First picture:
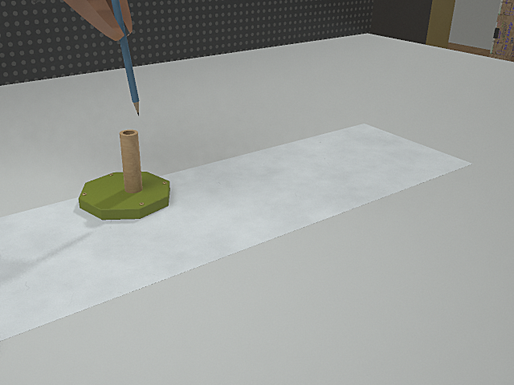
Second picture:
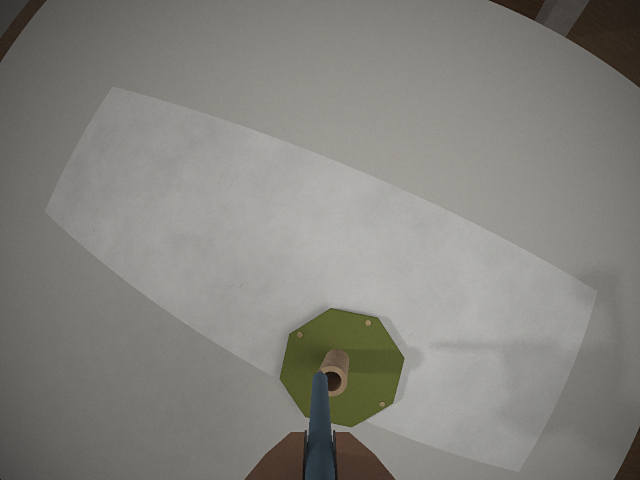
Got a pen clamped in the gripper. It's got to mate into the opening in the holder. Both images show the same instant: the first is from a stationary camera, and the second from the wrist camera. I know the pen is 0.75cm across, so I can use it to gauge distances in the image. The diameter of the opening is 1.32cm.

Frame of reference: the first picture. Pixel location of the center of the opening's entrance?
[128, 132]
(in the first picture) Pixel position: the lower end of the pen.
[138, 115]
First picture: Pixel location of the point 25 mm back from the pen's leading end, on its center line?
[134, 93]
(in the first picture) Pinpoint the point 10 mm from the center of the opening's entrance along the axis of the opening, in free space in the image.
[127, 124]
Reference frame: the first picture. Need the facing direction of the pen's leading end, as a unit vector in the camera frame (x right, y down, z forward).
[0.08, 0.86, 0.50]
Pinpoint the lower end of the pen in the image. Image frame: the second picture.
[319, 369]
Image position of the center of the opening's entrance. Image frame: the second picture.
[331, 381]
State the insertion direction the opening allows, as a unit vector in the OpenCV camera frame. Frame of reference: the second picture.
[0.10, 0.18, 0.98]
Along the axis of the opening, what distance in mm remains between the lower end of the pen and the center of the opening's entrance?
20 mm
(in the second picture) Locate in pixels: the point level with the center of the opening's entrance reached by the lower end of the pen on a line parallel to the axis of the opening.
[323, 362]
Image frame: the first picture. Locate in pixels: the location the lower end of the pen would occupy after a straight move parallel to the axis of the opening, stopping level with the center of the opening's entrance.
[140, 133]
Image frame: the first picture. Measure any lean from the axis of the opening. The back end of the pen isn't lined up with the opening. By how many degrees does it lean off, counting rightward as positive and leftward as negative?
-7°
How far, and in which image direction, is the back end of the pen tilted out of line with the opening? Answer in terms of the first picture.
7° to the left
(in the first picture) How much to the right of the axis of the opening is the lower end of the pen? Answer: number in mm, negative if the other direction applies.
12
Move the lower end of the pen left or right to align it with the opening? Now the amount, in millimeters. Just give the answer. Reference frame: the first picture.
12 mm left
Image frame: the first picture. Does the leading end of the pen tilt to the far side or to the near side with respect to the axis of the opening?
Far side
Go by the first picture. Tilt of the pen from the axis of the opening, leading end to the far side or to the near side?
Far side
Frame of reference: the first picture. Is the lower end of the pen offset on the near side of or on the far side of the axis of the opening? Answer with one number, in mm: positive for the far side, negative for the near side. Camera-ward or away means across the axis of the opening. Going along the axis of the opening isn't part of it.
-4
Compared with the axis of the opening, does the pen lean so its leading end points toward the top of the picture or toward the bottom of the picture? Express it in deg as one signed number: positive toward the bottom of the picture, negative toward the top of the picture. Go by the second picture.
-4
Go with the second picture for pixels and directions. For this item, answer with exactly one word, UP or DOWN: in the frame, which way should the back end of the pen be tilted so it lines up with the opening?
UP
